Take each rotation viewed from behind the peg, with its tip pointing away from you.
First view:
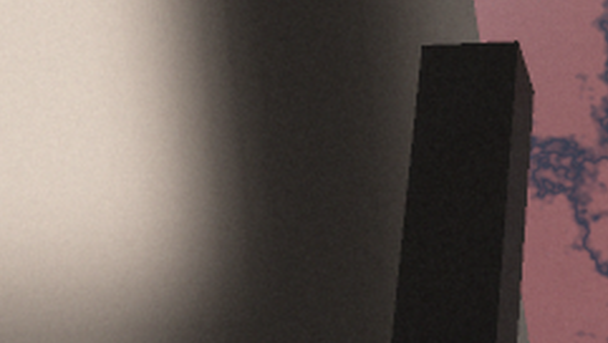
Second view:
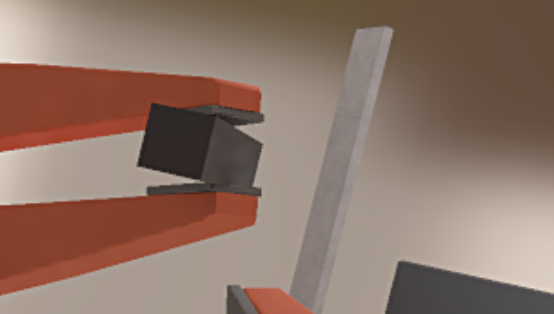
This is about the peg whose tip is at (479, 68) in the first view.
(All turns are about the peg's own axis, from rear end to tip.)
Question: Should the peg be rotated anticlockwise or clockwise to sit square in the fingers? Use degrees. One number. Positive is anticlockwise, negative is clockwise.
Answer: -12
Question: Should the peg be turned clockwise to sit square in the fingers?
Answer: Yes
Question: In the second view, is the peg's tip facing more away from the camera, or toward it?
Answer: Toward
